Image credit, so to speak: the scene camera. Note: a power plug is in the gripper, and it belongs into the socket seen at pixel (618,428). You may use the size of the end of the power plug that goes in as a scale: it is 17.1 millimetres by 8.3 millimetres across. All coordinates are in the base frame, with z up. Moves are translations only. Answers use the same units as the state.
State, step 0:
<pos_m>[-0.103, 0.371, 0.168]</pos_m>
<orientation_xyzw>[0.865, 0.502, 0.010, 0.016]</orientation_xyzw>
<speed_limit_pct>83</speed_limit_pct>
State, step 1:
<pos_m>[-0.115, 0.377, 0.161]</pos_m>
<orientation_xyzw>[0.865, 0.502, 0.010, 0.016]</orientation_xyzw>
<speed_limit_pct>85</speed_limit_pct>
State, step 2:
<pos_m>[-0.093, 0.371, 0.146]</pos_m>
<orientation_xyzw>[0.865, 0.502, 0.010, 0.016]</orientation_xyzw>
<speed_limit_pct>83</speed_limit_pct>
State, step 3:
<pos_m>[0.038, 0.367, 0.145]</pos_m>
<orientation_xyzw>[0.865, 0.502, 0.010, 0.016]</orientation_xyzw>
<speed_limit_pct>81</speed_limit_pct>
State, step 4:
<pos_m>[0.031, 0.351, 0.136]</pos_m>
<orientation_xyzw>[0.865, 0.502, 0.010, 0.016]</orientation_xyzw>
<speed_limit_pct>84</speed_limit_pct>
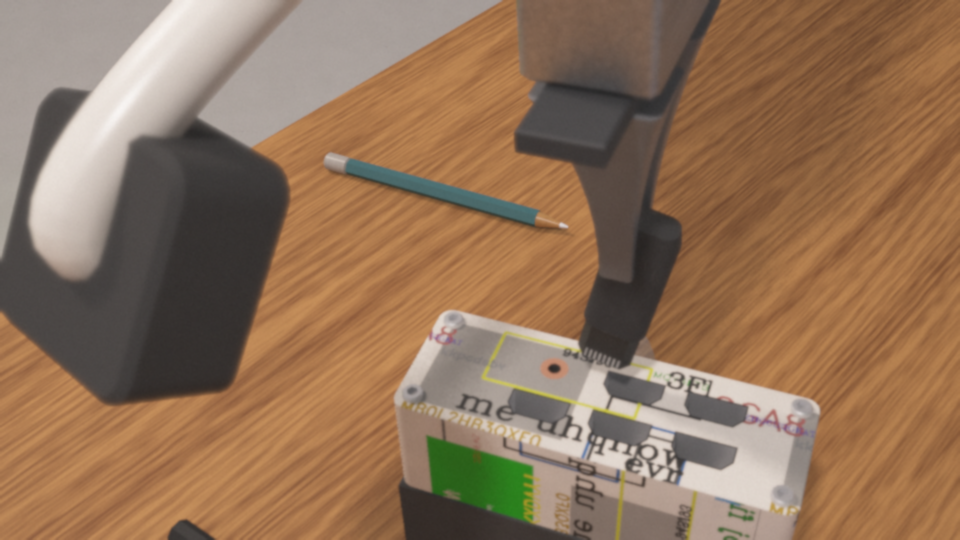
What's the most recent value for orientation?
[0.865, 0.502, 0.010, 0.016]
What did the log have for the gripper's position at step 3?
[0.038, 0.367, 0.145]
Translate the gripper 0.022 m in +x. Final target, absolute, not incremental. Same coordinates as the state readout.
[0.053, 0.351, 0.136]
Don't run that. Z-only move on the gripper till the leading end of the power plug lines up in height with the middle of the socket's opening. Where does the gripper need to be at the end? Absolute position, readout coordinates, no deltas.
[0.031, 0.351, 0.123]
